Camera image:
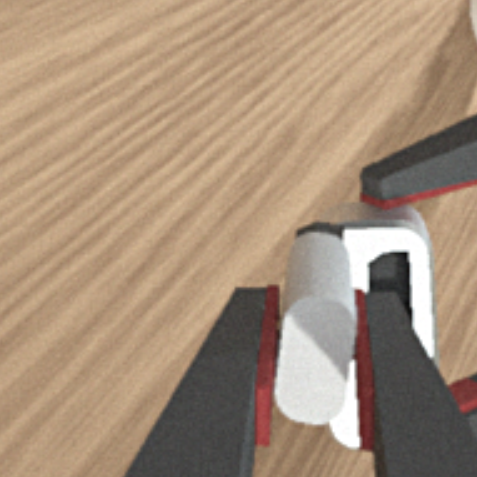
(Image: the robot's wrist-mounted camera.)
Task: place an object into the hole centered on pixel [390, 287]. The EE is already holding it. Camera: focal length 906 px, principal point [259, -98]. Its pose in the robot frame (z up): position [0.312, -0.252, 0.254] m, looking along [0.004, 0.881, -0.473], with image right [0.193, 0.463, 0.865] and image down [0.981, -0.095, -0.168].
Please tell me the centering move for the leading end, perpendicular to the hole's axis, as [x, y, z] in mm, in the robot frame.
[15.5, 5.4, 13.1]
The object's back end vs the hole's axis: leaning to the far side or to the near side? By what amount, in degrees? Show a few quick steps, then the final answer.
If it were straight, the object would be seen about 20° from end-on
It's seen about 24° from end-on
Its back end leans 24 - 20 = 4° to the far side, so its leading end points to the near side
=> Far side, 4 degrees
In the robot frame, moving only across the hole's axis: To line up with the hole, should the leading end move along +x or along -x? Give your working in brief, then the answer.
Move right ≈ 15.4 mm, along [0.08, 0.42, 0.90]
Move to the far side ≈ 14.3 mm, along [1.00, -0.07, -0.06]
x: 15.4 × 0.08 + 14.3 × 1.0 = 15.5 mm
=> +x
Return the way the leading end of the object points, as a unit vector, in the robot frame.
[-0.03, 0.91, -0.41]
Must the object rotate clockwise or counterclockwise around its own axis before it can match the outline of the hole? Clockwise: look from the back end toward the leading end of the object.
Counterclockwise
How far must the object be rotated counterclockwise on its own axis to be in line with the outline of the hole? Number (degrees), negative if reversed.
10
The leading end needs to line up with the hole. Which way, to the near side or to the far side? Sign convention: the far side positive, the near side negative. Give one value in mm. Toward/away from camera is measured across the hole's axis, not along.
14.3
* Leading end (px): [316, 258]
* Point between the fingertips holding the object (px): [315, 310]
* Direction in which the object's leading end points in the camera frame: [0.07, -0.05, 1.00]
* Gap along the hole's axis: 17.6 mm
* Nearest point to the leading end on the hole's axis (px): [397, 320]
